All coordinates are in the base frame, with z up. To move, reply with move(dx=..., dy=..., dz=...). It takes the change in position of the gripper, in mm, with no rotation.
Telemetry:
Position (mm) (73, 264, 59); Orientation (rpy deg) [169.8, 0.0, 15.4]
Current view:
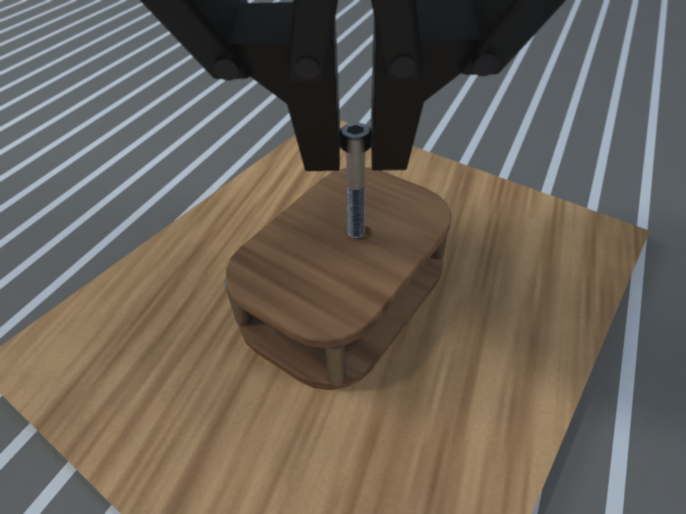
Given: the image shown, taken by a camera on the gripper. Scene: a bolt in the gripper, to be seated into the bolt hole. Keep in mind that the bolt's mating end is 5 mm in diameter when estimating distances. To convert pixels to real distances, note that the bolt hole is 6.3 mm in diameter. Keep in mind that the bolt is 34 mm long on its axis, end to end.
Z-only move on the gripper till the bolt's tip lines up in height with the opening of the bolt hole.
move(dx=0, dy=0, dz=-1)
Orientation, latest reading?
[169.8, 0.0, 15.4]
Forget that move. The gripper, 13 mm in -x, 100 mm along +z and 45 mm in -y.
move(dx=-13, dy=-45, dz=100)
